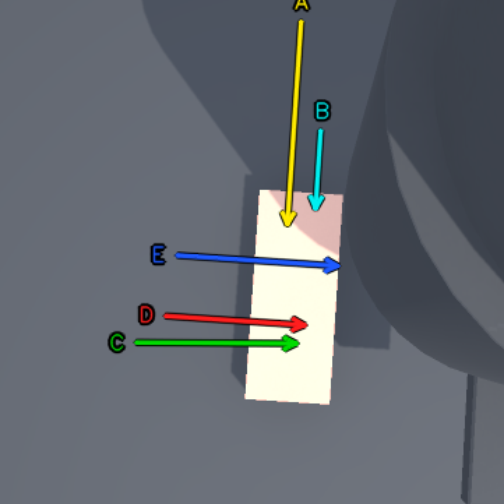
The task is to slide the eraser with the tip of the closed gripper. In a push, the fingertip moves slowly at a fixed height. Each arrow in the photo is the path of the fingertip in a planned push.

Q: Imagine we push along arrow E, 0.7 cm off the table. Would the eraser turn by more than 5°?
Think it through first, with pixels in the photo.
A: The push goes from [177, 255] to [337, 265].
In the photo, it goes mostly right.
The center of mass is at [294, 297].
The push's line passes above the center of mass.
Pushing right, above the center of mass, turns it clockwise.
Answer: Yes.
